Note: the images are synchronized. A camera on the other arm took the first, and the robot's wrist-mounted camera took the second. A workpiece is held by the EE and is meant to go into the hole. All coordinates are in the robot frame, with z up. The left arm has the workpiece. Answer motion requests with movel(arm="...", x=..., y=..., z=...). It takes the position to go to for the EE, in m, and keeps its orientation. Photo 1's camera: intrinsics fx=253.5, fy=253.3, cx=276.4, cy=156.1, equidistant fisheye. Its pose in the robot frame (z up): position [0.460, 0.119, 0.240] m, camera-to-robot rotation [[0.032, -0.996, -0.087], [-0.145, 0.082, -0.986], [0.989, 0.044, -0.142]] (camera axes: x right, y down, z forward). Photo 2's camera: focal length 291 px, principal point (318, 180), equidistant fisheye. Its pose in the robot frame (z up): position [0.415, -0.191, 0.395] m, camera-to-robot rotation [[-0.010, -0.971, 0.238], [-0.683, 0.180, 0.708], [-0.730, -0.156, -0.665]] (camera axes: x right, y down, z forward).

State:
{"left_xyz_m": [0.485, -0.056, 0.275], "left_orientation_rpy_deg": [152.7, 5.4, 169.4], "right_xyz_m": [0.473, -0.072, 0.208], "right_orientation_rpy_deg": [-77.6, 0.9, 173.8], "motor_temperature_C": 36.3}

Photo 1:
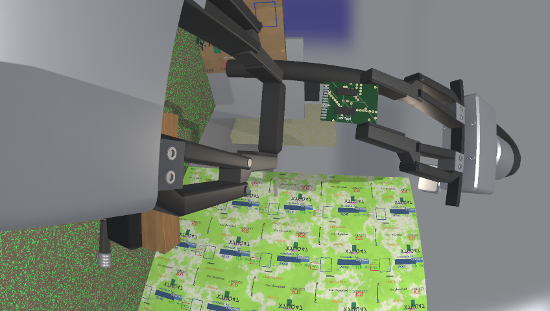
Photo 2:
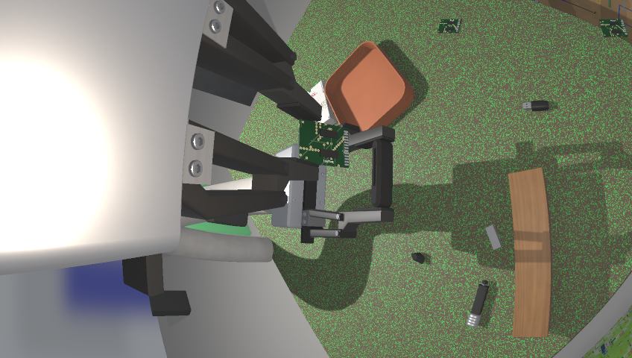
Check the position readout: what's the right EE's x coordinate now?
0.473 m
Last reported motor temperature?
36.3 C
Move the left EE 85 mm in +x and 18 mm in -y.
movel(arm="left", x=0.570, y=-0.074, z=0.275)
